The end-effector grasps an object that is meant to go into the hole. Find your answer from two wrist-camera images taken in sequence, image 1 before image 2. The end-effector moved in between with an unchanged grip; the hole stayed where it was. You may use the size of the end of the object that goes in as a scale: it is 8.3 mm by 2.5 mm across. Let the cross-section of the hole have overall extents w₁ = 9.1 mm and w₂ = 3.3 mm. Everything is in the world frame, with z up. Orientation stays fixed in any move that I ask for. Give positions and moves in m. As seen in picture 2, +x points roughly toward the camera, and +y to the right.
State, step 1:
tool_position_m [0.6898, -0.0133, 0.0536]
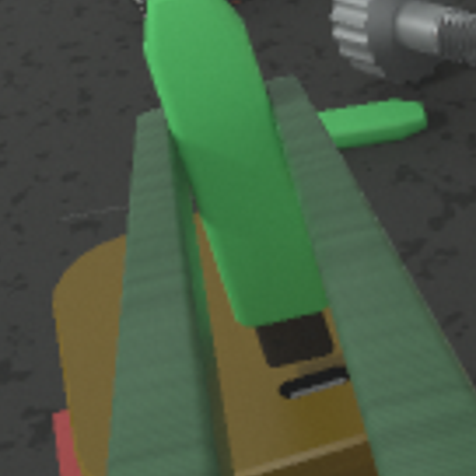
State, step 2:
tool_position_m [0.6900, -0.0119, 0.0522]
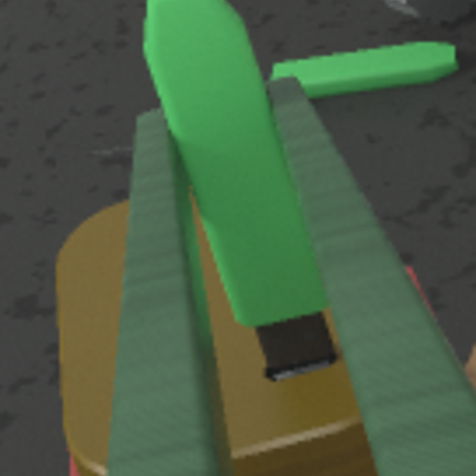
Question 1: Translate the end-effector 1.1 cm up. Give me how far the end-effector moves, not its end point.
[0.0000, 0.0000, 0.0110]

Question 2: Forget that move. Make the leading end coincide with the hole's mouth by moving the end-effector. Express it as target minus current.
[0.0000, -0.0003, -0.0011]
